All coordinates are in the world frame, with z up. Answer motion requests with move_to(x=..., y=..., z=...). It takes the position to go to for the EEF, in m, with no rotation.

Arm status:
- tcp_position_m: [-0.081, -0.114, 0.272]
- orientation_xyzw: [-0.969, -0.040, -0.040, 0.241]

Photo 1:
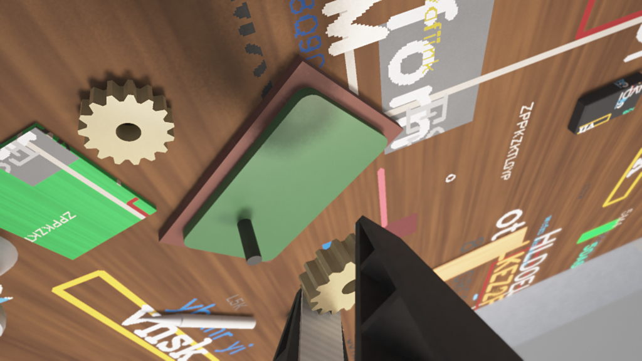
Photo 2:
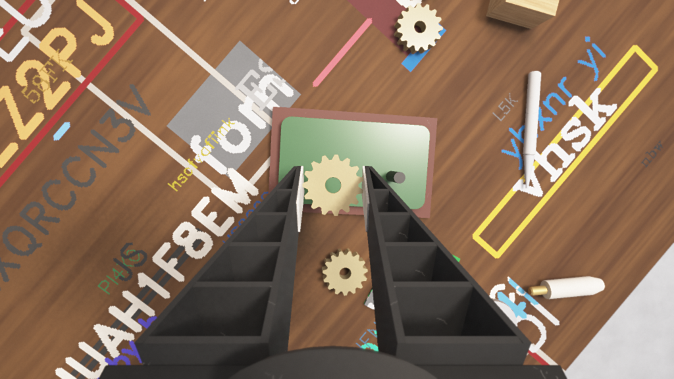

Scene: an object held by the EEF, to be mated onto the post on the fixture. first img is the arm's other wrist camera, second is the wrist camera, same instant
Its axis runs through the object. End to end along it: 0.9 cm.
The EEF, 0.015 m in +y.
move_to(x=-0.081, y=-0.099, z=0.272)
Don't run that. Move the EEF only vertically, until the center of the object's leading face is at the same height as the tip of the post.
move_to(x=-0.081, y=-0.114, z=0.242)
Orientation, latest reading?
[-0.969, -0.040, -0.040, 0.241]
